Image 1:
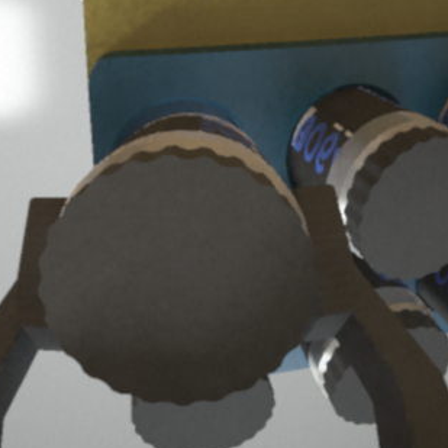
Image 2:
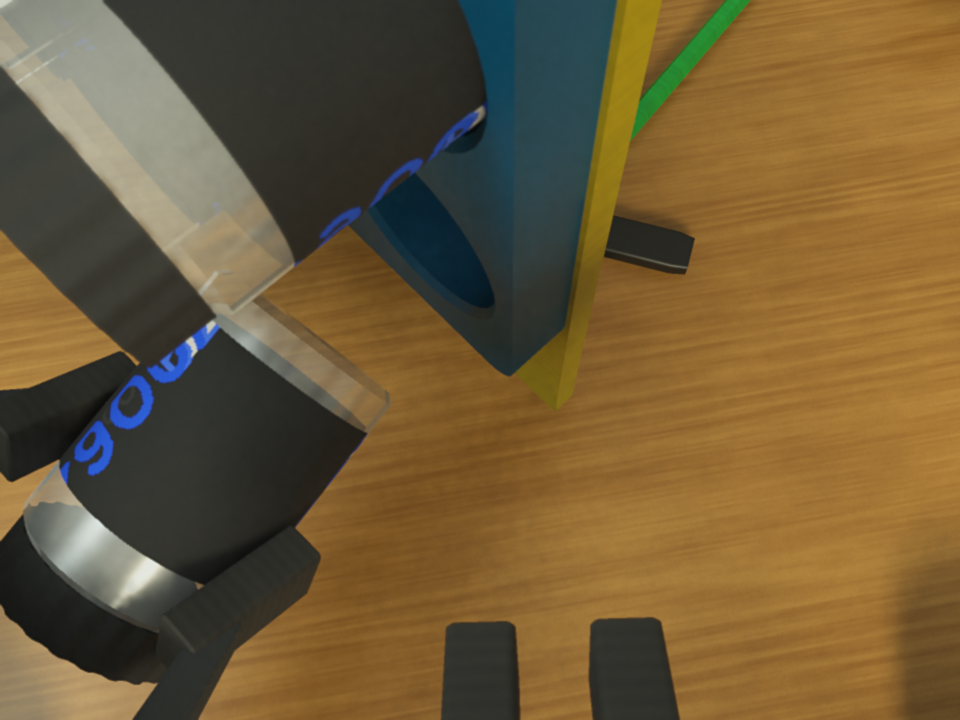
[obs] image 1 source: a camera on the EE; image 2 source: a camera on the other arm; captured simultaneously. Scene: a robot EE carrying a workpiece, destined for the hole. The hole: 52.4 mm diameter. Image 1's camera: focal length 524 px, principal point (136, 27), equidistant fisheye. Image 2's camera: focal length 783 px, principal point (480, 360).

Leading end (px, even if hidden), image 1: (189, 191)
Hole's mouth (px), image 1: (183, 168)
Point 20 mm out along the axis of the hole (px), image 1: (189, 188)
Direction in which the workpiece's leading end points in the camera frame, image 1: [0.12, 0.09, 0.99]
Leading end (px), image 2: (311, 332)
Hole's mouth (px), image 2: (414, 228)
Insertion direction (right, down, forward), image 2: [0.73, -0.65, 0.23]
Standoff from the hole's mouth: 34.3 mm
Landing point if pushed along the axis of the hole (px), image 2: (420, 242)
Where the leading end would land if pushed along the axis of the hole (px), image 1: (178, 156)

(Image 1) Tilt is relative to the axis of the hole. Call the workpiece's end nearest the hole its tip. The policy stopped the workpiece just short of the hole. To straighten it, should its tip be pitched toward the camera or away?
Its tip should be pitched toward the camera.

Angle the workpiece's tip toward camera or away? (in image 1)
toward

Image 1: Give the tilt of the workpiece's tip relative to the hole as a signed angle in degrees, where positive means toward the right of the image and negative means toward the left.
+4.9°

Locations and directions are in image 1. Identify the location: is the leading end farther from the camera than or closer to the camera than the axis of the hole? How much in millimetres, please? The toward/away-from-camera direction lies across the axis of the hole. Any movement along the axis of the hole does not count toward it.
Closer, 5.1 mm

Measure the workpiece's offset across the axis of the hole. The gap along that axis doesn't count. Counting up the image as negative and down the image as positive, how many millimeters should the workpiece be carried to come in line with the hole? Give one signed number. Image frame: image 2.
-3.6 mm

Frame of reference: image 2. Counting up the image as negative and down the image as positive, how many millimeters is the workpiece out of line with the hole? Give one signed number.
+3.6 mm
